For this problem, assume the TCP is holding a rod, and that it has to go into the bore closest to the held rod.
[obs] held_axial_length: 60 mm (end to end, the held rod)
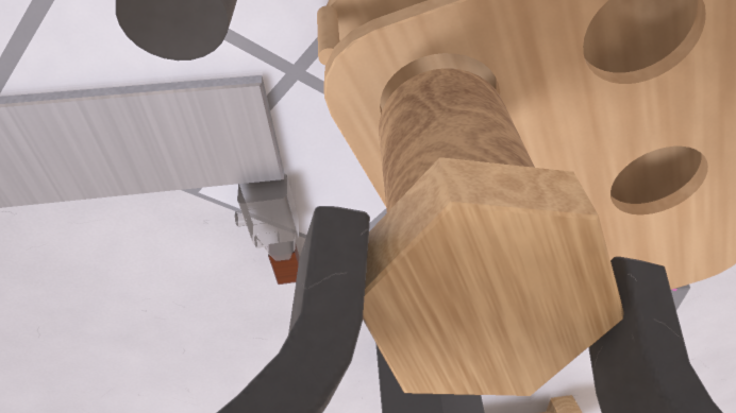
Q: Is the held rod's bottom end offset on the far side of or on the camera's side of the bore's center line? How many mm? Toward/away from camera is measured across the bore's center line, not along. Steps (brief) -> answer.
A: Tip at (442, 124), bore at (440, 103)
Gap along the axis ≈ 11.7 mm
Pushed straight in, it lands at (435, 91)
Its miss has a component of 12.8 px towards the camera
Scale that way ≈ 3.22 px/mm
Offset = 12.8 / 3.22 = 4.0 mm
Answer: 4.0 mm to the camera's side
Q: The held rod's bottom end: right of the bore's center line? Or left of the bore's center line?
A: left
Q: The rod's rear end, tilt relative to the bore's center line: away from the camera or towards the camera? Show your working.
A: Tip at (442, 124)
50 mm back along its center line: (483, 269)
If it were straight, that would be at (486, 319)
The difference has a component of 40.6 px towards the camera
At about 3.3 px/mm, that's 40.6 / 3.3 = 12.3 mm
Its rear end leans asin(12.3 / 50) = 14° that way, so its tip points away from the camera
Answer: towards
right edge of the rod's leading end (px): (495, 111)
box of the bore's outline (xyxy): [379, 53, 499, 147]
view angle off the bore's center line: 41 degrees
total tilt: 14 degrees
